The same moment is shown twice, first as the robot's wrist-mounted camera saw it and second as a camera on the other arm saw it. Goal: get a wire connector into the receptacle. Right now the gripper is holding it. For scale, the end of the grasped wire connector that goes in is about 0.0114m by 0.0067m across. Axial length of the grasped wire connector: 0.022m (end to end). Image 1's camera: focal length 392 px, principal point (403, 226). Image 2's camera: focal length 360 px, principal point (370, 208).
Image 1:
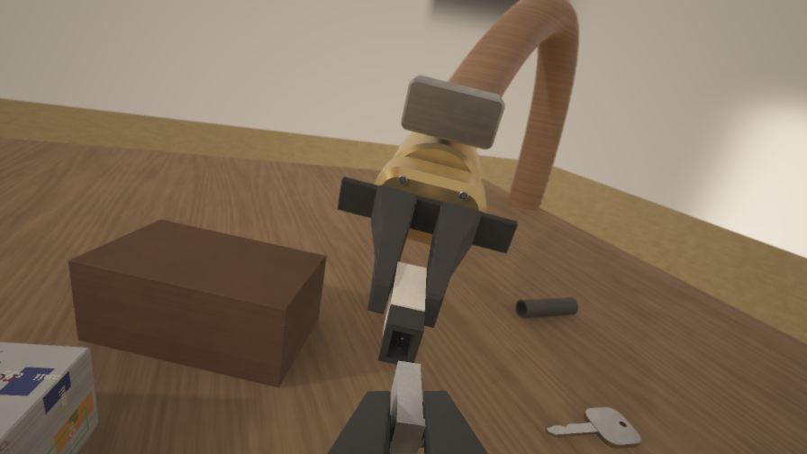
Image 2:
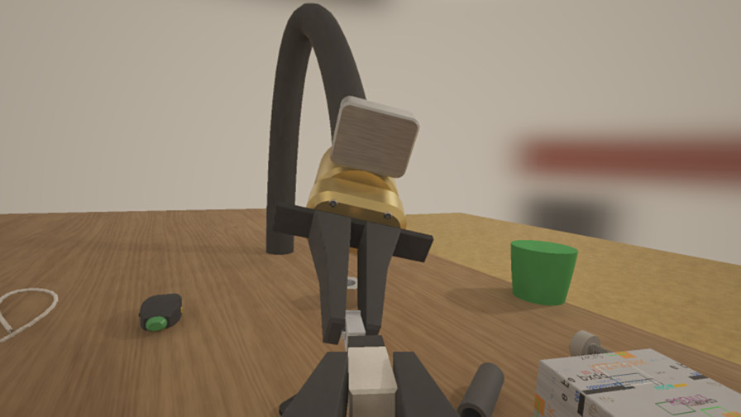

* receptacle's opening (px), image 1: (400, 346)
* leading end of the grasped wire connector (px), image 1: (405, 376)
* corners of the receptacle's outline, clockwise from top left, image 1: (393, 330), (415, 335), (407, 361), (385, 357)
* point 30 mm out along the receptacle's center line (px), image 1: (390, 429)
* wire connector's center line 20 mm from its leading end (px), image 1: (406, 434)
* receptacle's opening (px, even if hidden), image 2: (364, 359)
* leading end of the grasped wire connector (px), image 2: (356, 347)
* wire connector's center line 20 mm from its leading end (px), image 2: (351, 326)
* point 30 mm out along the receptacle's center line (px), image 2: (361, 330)
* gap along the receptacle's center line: 11.6 mm
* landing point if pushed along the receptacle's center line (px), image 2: (357, 359)
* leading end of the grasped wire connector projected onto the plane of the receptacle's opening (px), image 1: (408, 348)
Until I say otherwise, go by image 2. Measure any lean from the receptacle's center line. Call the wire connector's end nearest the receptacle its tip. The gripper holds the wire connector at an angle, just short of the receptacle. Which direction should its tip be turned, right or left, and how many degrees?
Left, 3.0 degrees
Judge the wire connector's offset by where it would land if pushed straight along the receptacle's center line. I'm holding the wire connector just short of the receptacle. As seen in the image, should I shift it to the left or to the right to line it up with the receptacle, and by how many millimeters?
To the right, 2.7 mm
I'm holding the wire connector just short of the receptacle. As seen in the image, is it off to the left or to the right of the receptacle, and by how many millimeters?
To the left, 2.7 mm
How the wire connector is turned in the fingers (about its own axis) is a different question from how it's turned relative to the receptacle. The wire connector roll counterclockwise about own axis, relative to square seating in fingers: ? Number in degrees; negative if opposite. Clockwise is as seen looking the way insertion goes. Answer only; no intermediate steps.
-11.3
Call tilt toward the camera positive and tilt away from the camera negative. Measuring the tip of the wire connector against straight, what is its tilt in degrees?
-4.4°
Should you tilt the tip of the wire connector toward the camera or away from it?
toward
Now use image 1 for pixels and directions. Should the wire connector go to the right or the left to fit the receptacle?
It should go to the left.
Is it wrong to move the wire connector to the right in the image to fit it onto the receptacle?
Yes
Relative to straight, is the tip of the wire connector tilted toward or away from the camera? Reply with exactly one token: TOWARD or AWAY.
AWAY
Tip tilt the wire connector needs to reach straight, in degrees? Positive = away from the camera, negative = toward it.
-3.5°
